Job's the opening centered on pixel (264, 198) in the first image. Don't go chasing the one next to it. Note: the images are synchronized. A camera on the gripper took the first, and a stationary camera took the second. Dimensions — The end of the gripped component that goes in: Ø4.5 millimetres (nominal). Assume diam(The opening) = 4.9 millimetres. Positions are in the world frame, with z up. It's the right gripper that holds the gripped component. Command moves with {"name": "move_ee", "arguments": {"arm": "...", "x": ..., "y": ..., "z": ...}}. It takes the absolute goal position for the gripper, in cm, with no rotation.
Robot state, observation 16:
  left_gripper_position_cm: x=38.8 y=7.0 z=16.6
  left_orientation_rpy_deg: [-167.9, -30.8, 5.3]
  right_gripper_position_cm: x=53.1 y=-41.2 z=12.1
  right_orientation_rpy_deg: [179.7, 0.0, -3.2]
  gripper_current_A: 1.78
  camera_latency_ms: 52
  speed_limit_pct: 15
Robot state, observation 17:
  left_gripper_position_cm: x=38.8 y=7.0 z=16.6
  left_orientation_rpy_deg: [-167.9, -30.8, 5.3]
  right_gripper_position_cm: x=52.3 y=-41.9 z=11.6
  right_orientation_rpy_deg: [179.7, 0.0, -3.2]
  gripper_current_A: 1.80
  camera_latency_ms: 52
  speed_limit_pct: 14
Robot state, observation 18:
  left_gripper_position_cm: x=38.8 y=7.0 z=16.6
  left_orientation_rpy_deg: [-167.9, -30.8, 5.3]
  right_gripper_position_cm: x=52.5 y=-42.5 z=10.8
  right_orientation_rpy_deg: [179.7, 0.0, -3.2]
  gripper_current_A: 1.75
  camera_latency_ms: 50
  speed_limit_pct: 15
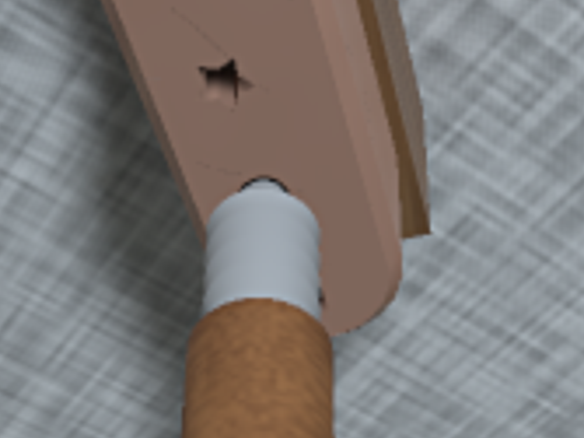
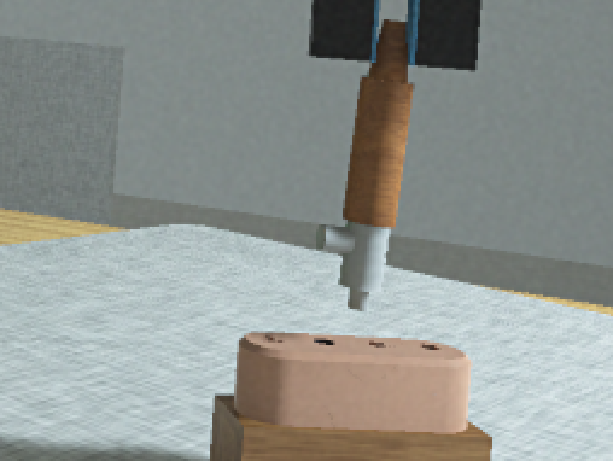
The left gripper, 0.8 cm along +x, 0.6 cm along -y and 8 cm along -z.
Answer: {"name": "move_ee", "arguments": {"arm": "left", "x": 39.6, "y": 6.4, "z": 8.6}}
